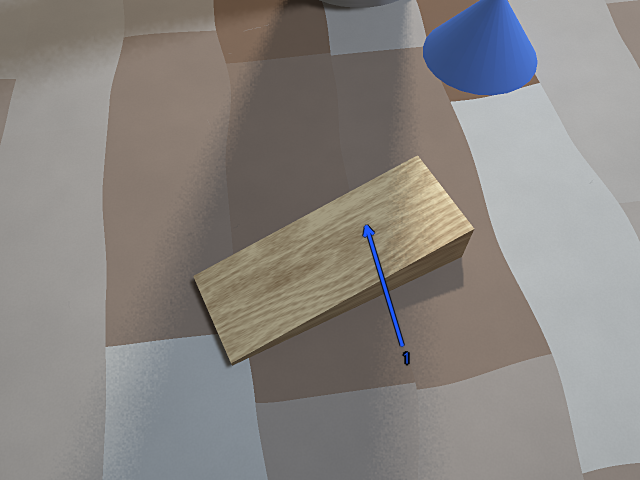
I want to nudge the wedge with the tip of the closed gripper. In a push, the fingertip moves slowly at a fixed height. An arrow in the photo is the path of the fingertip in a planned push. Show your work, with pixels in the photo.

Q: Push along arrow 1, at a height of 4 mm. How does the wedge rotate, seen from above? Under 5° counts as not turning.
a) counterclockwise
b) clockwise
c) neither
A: Center of mass: (359, 246)
Path: (402, 345) to (366, 226)
Looking along the push, its line passes 6 mm right of the center of mass.
Pushing on the right turns it counterclockwise.
Answer: a
